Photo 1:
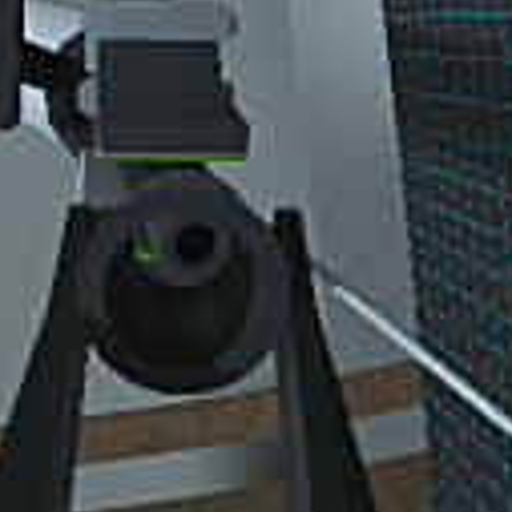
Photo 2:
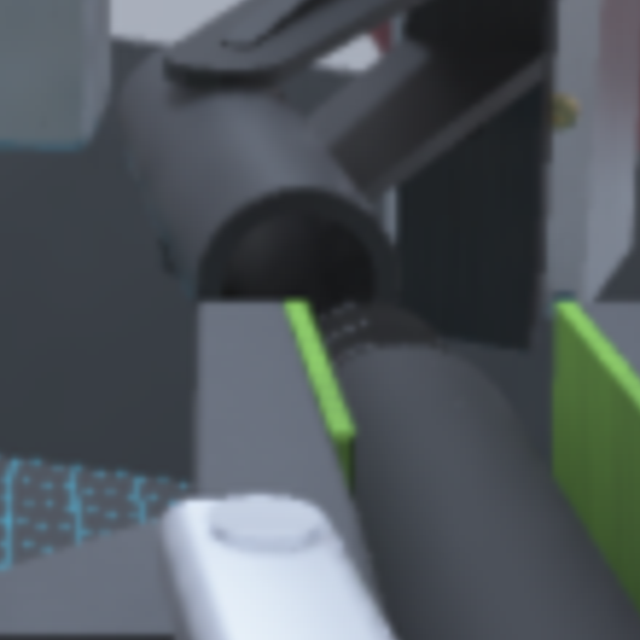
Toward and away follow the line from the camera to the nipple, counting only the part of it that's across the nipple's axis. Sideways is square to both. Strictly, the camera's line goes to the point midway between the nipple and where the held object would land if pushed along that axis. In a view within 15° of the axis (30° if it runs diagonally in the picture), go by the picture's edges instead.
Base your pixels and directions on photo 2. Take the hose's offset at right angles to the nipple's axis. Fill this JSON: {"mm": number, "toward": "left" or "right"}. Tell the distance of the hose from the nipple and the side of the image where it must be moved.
{"mm": 2.2, "toward": "right"}

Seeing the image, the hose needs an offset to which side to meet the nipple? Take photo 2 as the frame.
The right

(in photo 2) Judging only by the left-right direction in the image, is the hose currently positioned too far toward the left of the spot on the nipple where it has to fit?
Yes

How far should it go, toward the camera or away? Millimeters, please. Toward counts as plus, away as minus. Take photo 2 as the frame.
-3.9 mm

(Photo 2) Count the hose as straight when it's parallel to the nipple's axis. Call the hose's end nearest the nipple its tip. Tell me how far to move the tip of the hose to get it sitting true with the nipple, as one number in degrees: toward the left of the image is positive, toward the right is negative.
3.7°

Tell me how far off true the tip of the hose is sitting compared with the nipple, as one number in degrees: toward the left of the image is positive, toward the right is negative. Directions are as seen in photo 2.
-3.7°

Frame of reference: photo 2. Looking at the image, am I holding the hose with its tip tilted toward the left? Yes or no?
No

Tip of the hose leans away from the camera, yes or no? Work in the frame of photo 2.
Yes
